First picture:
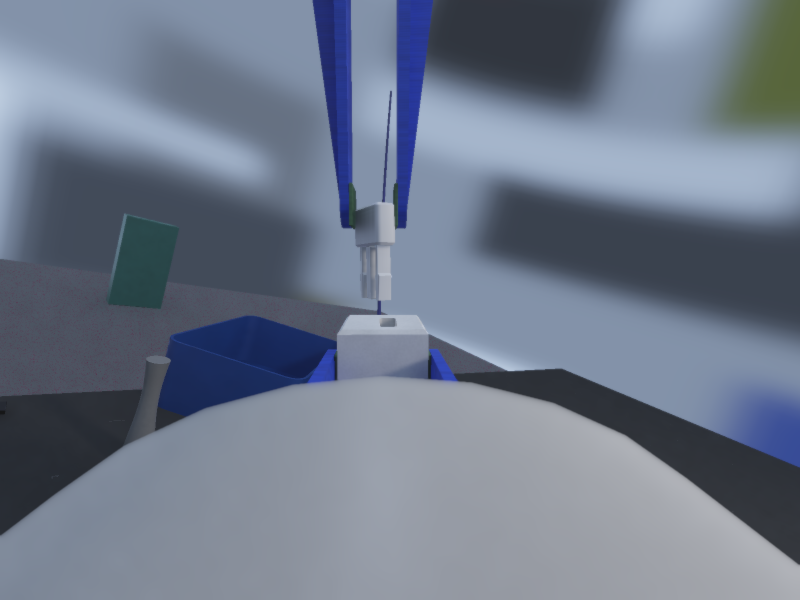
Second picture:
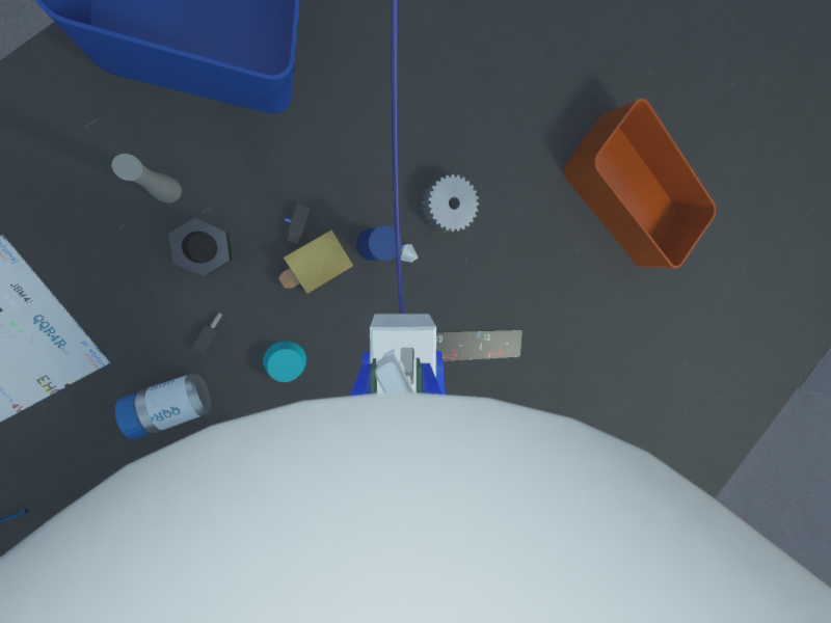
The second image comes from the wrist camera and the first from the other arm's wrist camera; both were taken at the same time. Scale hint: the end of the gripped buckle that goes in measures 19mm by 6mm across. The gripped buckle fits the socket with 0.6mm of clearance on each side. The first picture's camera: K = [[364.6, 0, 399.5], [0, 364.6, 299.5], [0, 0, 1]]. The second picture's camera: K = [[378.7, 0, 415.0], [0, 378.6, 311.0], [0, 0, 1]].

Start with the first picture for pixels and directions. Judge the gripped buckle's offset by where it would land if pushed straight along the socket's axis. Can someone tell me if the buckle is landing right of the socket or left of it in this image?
It's landing left of it.
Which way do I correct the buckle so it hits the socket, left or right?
right
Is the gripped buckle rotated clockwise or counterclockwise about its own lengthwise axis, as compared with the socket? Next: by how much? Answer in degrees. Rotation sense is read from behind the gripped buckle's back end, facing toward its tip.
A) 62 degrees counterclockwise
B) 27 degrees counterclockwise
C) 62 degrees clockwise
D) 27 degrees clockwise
B
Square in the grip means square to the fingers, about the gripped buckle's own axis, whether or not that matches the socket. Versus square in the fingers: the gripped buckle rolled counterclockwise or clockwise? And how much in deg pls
Counterclockwise, 27 degrees
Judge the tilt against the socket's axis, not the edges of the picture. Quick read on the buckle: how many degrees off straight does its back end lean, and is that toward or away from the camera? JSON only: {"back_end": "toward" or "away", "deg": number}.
{"back_end": "away", "deg": 2}
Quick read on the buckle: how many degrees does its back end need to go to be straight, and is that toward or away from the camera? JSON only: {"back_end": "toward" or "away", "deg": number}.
{"back_end": "toward", "deg": 2}
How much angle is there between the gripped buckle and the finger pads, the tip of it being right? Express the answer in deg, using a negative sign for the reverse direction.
1
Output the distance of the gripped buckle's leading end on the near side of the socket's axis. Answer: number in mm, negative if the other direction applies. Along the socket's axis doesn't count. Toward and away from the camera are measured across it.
-2.8
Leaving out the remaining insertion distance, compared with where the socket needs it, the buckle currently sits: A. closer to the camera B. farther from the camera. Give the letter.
B
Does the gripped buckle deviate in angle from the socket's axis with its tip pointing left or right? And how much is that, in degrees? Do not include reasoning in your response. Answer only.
Right, 1 degree
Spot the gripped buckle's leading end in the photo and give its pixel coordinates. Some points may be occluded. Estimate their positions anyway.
(375, 298)
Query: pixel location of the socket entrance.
(387, 322)
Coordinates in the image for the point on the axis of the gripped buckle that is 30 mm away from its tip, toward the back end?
(374, 227)
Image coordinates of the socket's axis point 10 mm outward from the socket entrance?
(387, 298)
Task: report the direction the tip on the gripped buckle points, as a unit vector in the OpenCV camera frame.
[0.01, 1.00, 0.09]
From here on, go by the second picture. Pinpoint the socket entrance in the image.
(407, 366)
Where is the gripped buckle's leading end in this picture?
(397, 366)
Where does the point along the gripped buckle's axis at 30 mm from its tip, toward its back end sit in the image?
(396, 385)
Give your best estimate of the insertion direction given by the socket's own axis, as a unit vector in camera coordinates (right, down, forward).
[-0.05, -0.14, 0.99]
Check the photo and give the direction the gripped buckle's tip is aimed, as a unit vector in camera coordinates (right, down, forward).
[-0.04, -0.12, 0.99]
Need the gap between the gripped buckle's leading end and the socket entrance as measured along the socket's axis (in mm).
9.6 mm
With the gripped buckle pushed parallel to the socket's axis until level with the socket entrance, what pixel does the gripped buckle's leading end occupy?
(397, 361)
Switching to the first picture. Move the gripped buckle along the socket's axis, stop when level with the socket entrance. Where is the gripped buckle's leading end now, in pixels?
(375, 321)
